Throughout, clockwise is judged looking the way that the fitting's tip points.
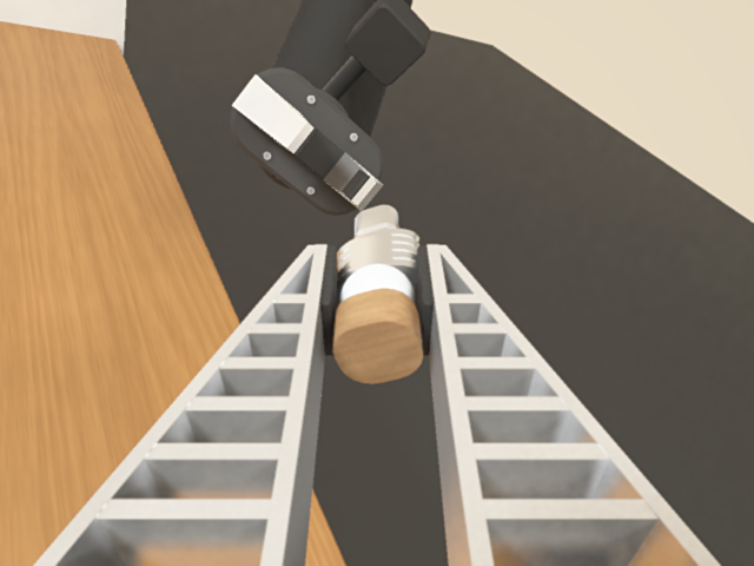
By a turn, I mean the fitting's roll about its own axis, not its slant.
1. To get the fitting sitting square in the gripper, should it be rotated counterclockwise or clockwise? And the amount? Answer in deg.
Clockwise, 19°
